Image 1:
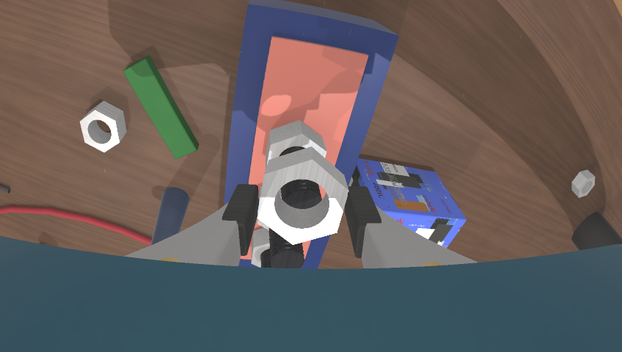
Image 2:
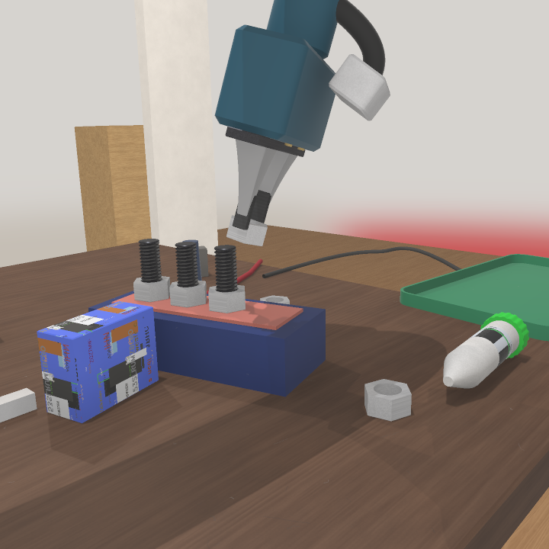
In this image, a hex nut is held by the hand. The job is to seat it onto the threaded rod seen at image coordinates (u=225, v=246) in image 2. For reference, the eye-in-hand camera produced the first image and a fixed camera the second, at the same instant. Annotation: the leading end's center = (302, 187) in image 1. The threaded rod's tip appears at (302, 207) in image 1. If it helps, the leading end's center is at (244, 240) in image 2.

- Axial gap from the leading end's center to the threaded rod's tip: 5.2 mm
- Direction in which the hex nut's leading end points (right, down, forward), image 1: [-0.02, -0.36, 0.93]
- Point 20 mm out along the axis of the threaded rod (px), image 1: (309, 247)
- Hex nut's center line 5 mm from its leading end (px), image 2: (246, 233)
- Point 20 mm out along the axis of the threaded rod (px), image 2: (223, 218)
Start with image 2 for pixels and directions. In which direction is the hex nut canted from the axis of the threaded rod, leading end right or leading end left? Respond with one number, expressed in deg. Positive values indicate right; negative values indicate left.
-17
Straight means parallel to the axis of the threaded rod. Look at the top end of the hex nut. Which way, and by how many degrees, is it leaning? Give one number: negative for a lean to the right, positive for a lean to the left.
-17°
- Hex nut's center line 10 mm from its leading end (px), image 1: (302, 199)
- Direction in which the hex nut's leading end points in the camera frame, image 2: [-0.27, 0.94, 0.21]
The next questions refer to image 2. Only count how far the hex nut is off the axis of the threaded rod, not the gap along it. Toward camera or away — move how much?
4.0 mm away from the camera.
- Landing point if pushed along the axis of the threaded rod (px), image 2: (244, 247)
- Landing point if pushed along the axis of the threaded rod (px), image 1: (300, 177)
